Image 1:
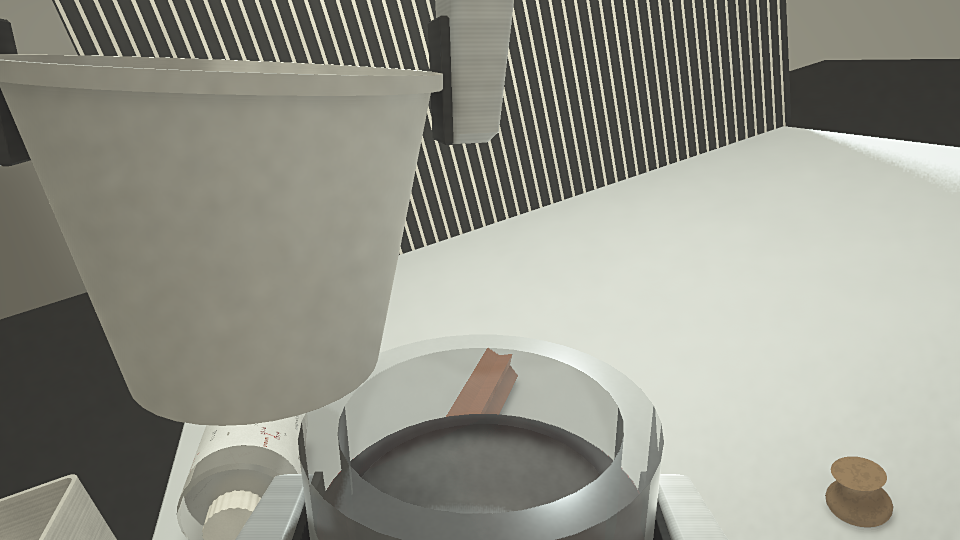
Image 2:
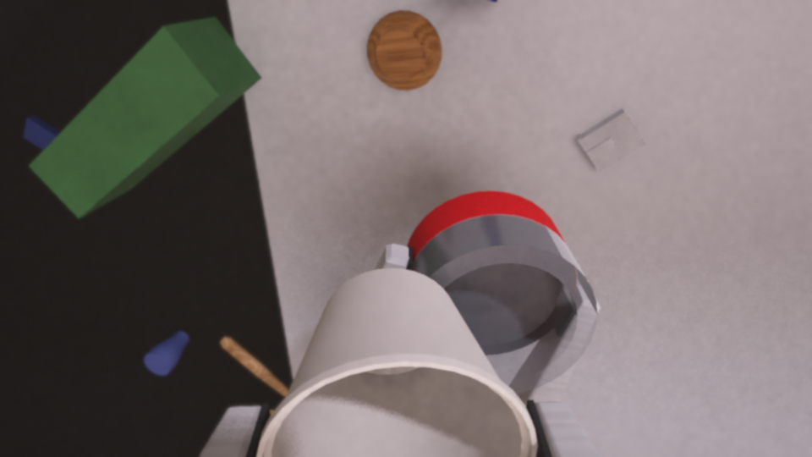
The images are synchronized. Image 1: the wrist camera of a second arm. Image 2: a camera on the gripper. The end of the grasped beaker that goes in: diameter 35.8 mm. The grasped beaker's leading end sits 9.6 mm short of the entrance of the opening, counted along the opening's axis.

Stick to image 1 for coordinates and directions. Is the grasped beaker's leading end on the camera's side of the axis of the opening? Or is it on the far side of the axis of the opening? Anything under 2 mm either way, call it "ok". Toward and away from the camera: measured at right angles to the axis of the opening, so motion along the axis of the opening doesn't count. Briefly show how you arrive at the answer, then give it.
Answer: Image 1: leading end at (260, 359), opening at (480, 412)
Image 2: leading end at (389, 324), opening at (501, 327)
Let g be the gap along the axis, d the offset away from image 1's camera, and s the offset to the right in image 1
s ≈ -33.1 mm
In image 1 it looks 8.3 mm out along the axis: 0.83 g + 0.54 d + 0.11 s = 8.3
In image 2 it looks -7.8 mm out along the axis: 0.65 g - 0.71 d + 0.27 s = -7.8
Solving: g = 9.7 mm, d = 7.3 mm
Answer: Far side
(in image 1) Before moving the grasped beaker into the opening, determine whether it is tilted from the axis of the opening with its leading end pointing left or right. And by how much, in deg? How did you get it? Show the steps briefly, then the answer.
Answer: Leading end at (260, 359)
30 mm back along its center line: (245, 165)
If it were straight, that would be at (232, 165)
The difference has a component of 12.6 px right
At about 7.65 px/mm, that's 12.6 / 7.65 = 1.6 mm
Its tail end leans asin(1.6 / 30) = 3° that way, so its leading end points left
Answer: Left, 3°
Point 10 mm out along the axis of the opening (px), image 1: (480, 356)
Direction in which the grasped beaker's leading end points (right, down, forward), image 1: [-0.05, 0.94, 0.32]
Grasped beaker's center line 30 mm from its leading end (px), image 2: (395, 413)
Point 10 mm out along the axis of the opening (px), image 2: (507, 350)
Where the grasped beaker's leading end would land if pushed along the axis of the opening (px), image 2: (389, 302)
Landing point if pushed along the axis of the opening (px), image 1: (268, 412)
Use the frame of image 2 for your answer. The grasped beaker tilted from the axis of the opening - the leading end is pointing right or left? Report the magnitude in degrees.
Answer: Left, 3°
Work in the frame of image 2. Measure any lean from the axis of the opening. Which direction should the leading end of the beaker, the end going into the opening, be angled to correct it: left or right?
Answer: right
